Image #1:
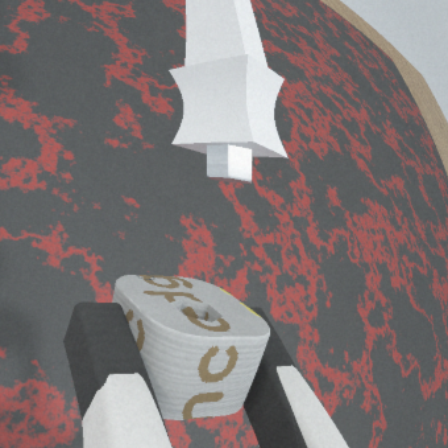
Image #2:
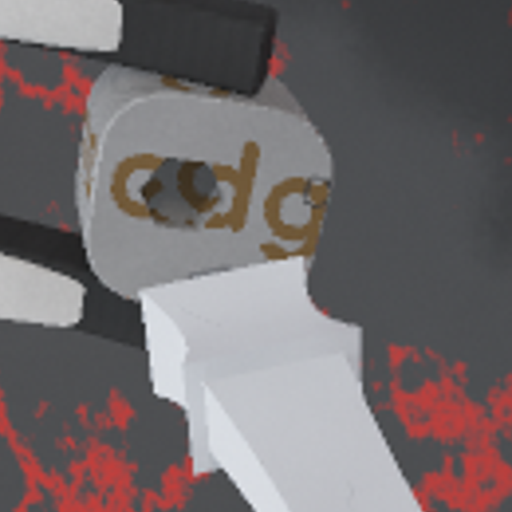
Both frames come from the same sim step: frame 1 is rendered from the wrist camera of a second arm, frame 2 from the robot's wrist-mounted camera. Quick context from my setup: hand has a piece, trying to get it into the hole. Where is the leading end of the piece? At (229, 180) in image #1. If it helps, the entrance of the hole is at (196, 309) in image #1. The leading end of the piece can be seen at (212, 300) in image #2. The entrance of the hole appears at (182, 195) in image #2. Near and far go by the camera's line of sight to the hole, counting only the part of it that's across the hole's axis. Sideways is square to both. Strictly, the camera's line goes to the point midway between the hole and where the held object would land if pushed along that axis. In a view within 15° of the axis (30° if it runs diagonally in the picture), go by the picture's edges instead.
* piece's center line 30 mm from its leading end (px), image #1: (219, 14)
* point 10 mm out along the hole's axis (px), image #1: (209, 255)
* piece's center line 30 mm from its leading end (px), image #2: (322, 479)
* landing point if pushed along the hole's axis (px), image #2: (179, 207)
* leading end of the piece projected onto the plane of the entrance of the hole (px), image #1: (203, 309)

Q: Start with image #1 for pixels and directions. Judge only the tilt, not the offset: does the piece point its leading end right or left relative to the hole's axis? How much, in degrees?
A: right, 6°

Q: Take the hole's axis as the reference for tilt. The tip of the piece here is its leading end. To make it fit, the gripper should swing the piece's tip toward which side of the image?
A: Left

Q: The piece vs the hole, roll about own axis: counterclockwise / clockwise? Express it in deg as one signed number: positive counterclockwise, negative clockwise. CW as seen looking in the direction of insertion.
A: 17

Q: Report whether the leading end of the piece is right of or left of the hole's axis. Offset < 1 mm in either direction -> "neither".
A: right

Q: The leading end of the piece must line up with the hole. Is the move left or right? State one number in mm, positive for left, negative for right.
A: 1.3

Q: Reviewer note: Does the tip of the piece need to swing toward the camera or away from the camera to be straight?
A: The tip needs to swing 7° away from the camera.

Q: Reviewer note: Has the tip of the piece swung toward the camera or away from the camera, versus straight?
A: The tip has swung 7° toward the camera.
